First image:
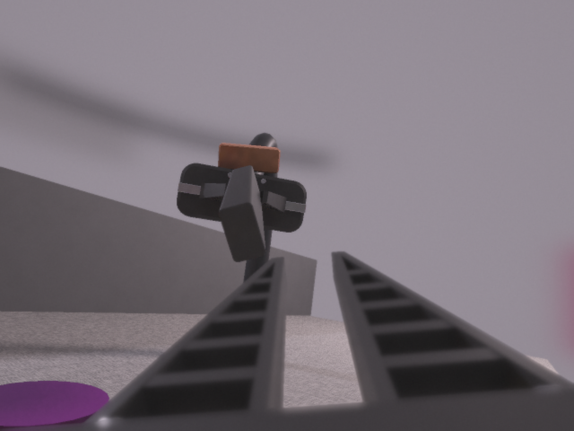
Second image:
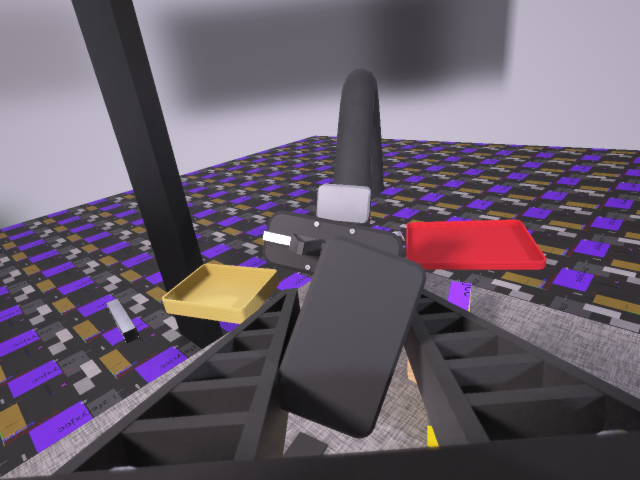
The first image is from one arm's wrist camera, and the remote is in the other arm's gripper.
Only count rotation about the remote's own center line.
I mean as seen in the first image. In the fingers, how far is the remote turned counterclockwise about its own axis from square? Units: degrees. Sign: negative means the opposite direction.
+25
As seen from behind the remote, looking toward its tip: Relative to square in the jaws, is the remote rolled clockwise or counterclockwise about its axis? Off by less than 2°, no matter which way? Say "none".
clockwise
